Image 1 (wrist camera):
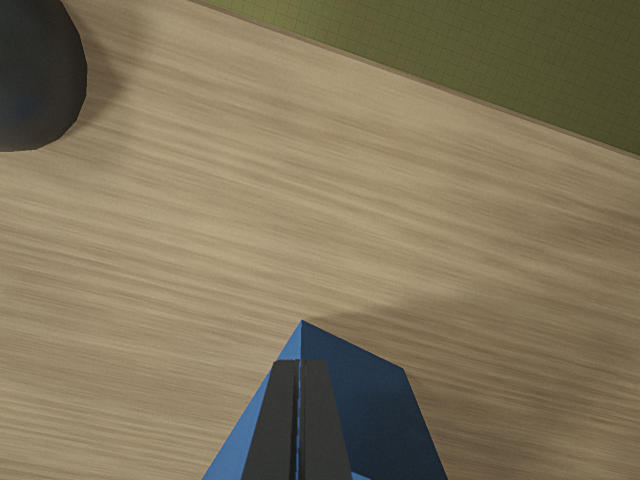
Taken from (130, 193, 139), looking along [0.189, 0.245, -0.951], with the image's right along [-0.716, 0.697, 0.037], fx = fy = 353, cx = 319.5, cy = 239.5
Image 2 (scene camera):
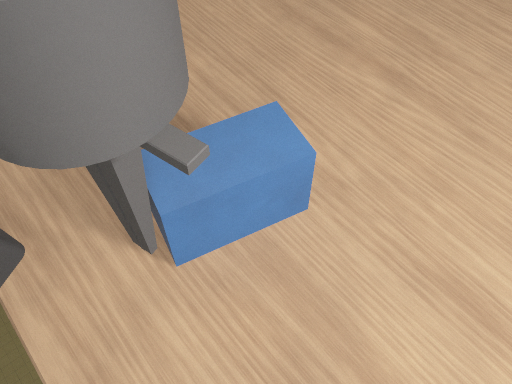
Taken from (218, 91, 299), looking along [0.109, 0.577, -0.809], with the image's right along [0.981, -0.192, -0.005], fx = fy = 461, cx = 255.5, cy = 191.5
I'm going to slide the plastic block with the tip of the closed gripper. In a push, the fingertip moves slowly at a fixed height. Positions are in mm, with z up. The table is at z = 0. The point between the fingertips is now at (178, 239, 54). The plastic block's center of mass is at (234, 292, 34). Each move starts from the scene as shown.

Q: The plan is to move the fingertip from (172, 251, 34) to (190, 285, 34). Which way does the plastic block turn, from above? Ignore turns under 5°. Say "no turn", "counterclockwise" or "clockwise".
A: clockwise

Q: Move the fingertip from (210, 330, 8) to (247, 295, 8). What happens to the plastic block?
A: It slides, and turns clockwise by about 20° (seen from above).

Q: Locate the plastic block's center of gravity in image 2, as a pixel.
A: (226, 183)

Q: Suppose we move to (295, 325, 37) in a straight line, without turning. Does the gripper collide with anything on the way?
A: Yes.

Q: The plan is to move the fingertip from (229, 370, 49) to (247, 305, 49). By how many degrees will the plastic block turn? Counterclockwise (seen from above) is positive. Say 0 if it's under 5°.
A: -20

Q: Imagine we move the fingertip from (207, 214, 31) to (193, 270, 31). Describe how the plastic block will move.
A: It slides, and turns clockwise by about 20° (seen from above).

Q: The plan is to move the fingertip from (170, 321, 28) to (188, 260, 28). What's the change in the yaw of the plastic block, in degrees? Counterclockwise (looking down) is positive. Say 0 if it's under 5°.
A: 38

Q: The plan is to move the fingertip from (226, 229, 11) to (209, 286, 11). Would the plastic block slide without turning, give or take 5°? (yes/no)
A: no

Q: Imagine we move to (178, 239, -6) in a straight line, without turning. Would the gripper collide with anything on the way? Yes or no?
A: Yes

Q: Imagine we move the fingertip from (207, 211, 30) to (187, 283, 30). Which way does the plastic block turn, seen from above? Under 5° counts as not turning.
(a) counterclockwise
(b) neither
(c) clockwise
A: c
